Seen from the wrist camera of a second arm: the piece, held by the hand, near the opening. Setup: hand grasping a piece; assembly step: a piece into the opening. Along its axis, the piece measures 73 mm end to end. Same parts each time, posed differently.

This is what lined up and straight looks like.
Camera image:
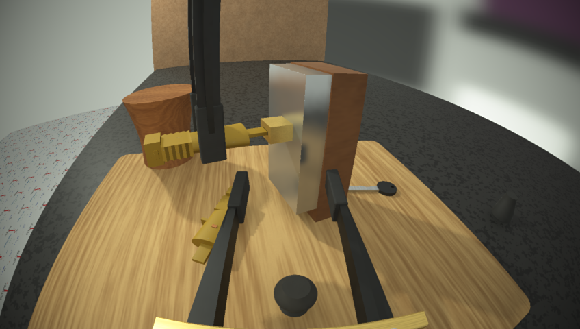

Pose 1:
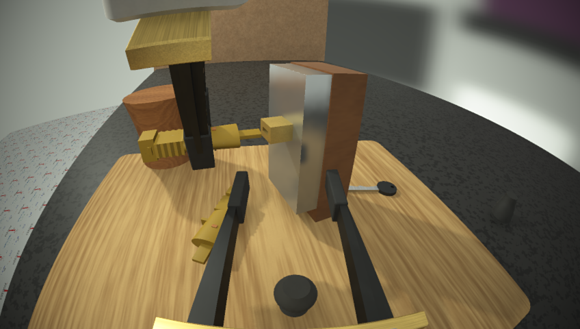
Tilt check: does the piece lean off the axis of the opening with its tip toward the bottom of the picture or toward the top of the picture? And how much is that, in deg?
3 degrees down

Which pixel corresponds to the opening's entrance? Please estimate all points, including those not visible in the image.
(265, 130)

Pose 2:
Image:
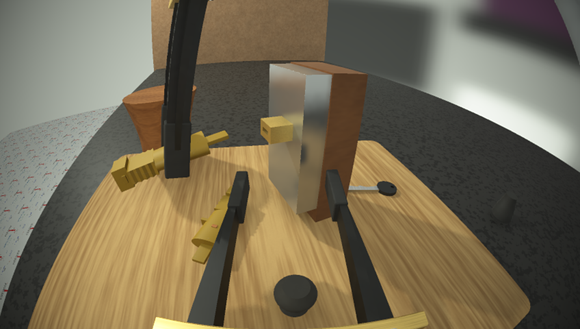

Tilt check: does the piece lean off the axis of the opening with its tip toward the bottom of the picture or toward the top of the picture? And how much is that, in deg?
10 degrees up

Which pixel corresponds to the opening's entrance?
(265, 130)

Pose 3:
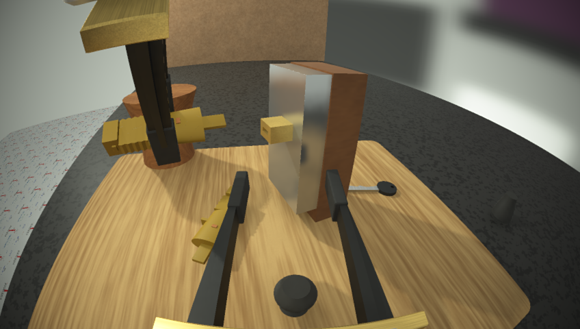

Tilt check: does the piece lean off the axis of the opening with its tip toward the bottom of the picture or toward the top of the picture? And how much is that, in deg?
1 degree down

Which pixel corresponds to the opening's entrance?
(265, 130)
